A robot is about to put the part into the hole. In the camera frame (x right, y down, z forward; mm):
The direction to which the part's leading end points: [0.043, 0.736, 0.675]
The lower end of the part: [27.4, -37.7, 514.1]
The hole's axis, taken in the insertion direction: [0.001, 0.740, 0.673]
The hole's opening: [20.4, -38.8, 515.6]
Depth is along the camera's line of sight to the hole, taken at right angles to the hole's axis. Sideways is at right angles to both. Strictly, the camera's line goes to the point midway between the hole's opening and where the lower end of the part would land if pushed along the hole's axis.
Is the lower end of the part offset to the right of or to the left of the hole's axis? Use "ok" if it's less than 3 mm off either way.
Right
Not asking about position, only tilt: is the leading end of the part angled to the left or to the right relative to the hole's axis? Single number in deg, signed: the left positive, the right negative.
-2
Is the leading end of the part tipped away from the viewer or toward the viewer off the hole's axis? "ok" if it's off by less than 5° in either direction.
ok
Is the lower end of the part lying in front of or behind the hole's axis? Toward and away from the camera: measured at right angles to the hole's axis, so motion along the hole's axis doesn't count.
In front
